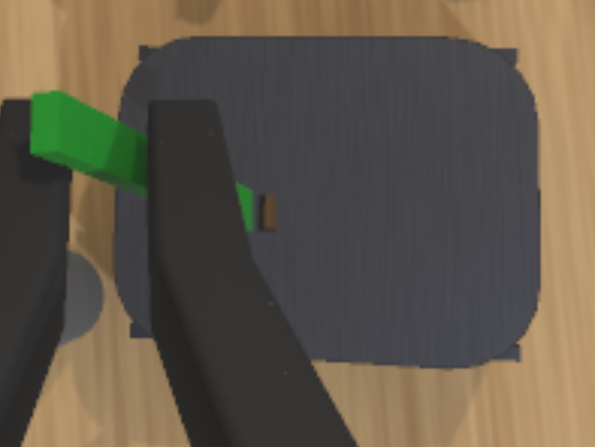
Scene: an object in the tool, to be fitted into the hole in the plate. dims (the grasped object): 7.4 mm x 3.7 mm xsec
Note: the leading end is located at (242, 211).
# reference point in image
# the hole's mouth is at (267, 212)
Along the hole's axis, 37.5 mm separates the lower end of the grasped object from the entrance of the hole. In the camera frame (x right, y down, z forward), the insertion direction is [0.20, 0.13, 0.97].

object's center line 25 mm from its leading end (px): (196, 190)
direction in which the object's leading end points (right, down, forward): [0.40, 0.26, 0.88]
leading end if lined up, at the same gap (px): (253, 214)
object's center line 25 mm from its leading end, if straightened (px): (228, 212)
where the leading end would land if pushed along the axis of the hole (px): (258, 209)
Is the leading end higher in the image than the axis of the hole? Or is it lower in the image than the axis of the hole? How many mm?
higher, 1 mm
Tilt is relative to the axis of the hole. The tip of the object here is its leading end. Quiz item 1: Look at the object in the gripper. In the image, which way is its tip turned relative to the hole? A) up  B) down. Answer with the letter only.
B
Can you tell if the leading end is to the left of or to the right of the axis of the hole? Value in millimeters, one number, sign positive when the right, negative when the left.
-2
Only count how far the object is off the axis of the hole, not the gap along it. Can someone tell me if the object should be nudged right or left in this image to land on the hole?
It should be nudged right.
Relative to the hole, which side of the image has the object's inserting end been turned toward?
Right
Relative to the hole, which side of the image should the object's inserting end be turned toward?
Left
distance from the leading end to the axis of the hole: 2 mm
